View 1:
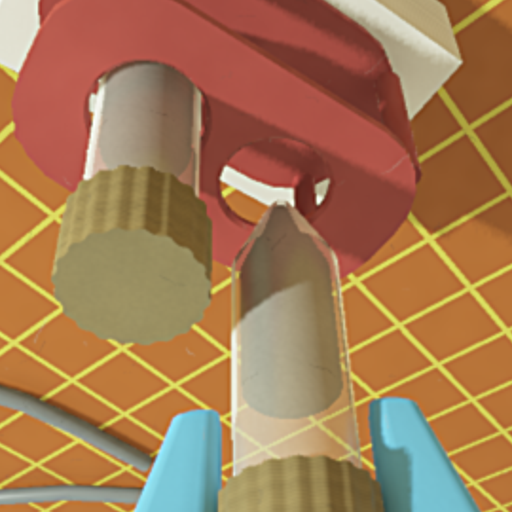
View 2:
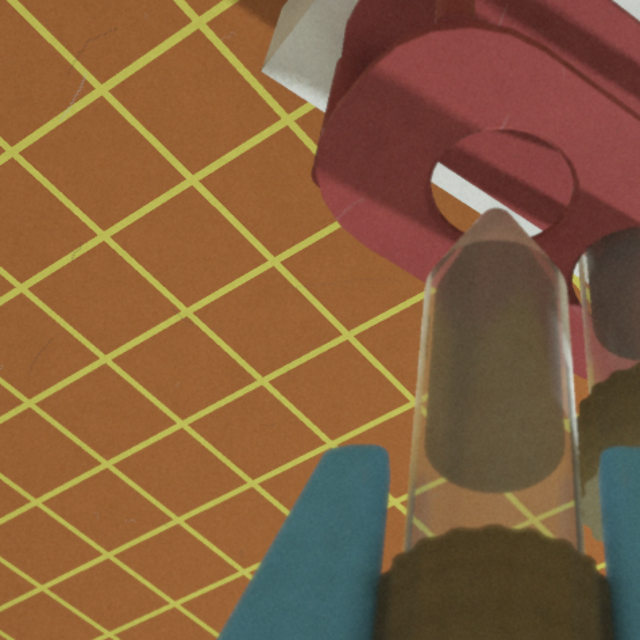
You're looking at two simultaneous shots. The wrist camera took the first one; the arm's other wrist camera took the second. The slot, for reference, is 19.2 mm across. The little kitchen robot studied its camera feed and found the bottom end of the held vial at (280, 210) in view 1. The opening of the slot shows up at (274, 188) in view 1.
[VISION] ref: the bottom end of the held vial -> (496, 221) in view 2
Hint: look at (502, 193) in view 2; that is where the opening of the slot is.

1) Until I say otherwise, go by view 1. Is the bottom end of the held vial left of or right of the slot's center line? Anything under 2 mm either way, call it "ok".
ok
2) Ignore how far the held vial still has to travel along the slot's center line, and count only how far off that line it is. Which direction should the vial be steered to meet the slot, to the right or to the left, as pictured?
It should be steered to the left.
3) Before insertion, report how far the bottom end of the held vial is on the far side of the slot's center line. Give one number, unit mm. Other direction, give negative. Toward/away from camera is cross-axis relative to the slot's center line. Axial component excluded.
-0.2
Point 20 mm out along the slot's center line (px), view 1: (279, 266)
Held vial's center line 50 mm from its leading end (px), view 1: (295, 448)
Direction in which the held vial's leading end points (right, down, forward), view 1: [0.00, -0.81, 0.59]
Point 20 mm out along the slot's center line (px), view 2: (502, 288)
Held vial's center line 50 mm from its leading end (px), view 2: (494, 528)
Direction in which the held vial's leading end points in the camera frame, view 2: [0.01, -0.60, 0.80]
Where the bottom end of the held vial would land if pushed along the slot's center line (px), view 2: (496, 194)
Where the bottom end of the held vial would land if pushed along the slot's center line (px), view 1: (279, 187)
